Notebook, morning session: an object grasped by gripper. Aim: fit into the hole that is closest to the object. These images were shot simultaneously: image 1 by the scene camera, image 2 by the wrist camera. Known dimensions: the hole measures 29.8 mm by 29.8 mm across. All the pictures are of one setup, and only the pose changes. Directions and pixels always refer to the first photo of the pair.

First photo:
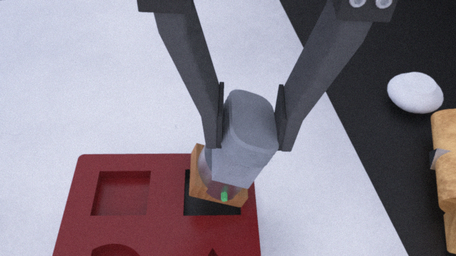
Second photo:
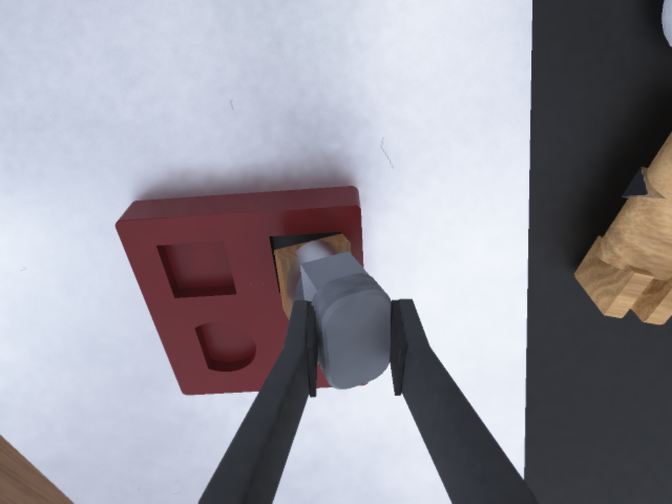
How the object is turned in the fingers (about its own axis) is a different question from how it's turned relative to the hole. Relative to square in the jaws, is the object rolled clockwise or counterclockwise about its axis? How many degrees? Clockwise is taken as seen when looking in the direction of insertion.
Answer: Counterclockwise, 3°
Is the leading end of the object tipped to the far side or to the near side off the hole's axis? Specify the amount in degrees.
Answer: Near side, 3°
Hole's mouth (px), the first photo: (212, 191)
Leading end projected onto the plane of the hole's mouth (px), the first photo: (214, 188)

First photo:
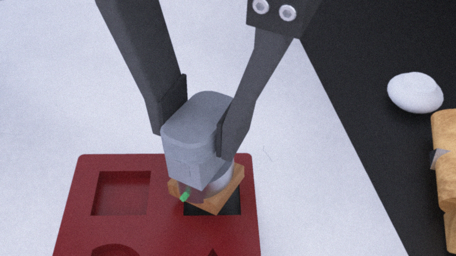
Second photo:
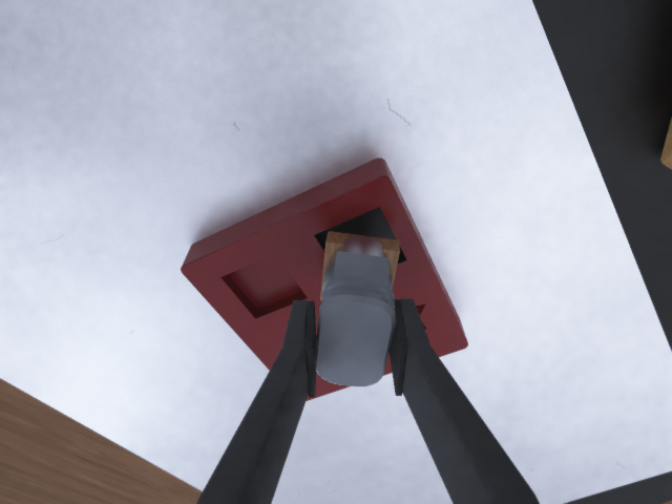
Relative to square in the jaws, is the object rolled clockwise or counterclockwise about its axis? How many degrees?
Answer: Clockwise, 6°
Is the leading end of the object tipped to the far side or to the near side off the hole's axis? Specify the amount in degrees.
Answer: Near side, 6°
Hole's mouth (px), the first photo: (212, 191)
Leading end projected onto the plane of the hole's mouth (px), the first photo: (207, 194)

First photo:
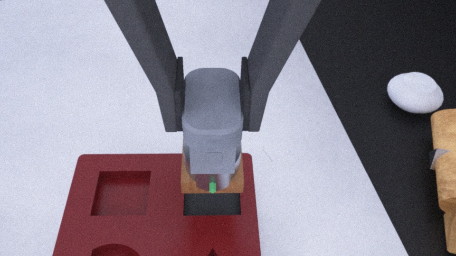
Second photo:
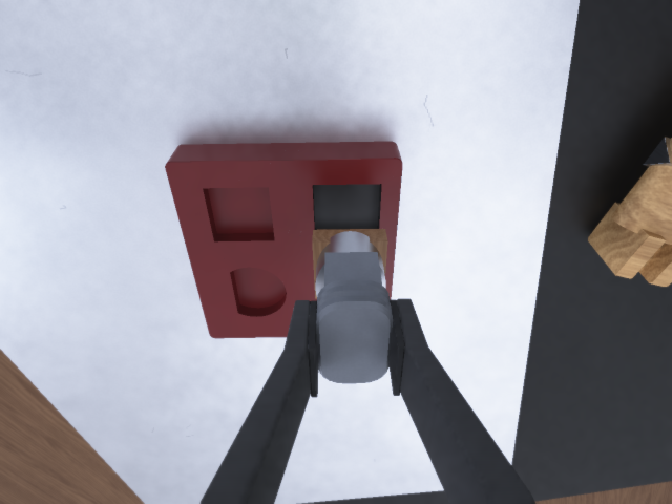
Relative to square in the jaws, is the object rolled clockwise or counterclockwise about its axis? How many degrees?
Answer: 0°
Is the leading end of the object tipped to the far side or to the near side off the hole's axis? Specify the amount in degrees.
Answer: 0°
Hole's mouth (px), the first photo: (212, 191)
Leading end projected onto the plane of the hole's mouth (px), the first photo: (212, 198)

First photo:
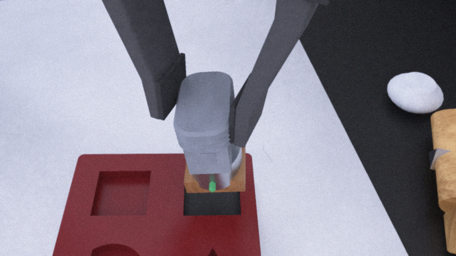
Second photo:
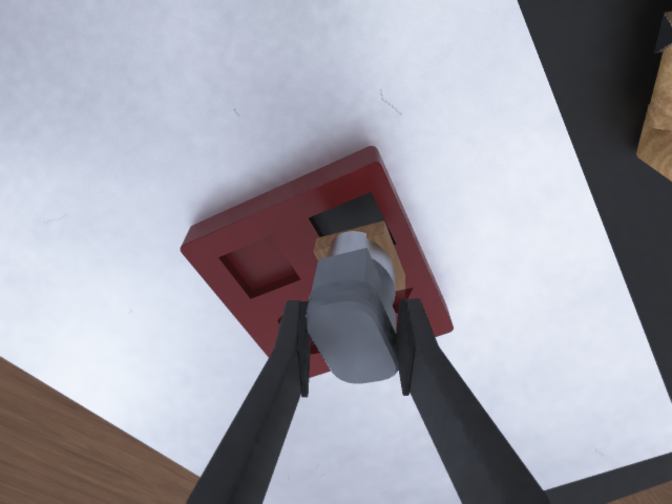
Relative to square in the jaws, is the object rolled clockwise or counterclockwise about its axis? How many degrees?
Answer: Counterclockwise, 21°
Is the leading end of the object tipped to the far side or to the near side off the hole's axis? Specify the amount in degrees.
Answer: 0°
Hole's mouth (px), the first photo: (212, 191)
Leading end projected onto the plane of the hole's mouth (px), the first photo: (217, 191)

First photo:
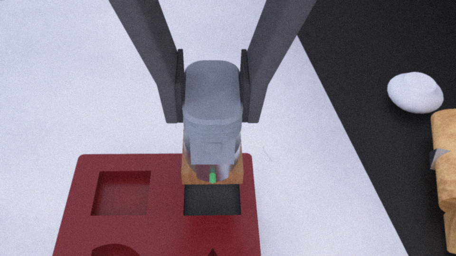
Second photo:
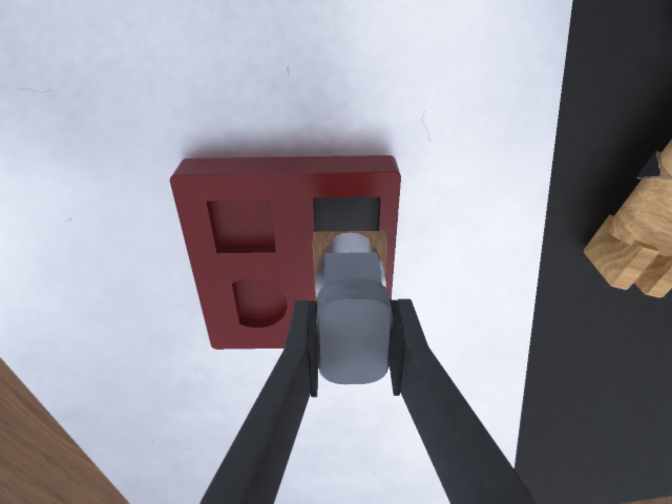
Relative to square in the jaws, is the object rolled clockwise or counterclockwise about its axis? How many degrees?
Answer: 0°
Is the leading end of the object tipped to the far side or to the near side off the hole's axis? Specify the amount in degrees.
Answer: 0°
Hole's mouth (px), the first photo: (212, 191)
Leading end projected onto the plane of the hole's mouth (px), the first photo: (212, 191)

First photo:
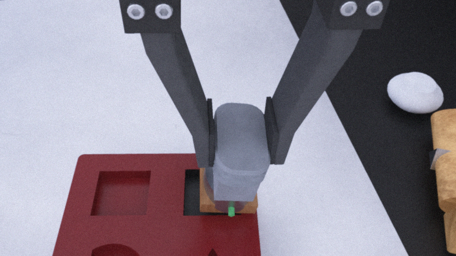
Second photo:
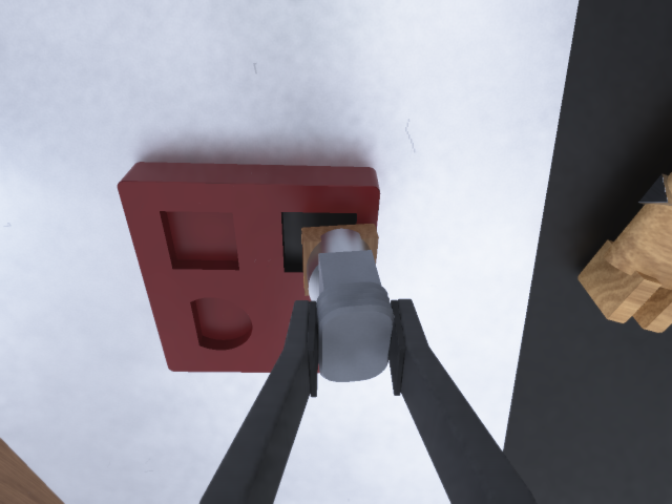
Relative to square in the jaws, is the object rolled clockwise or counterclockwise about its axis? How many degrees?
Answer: Clockwise, 2°
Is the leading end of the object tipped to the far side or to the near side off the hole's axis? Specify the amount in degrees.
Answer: Far side, 5°
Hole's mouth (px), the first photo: (212, 191)
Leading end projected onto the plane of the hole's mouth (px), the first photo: (226, 193)
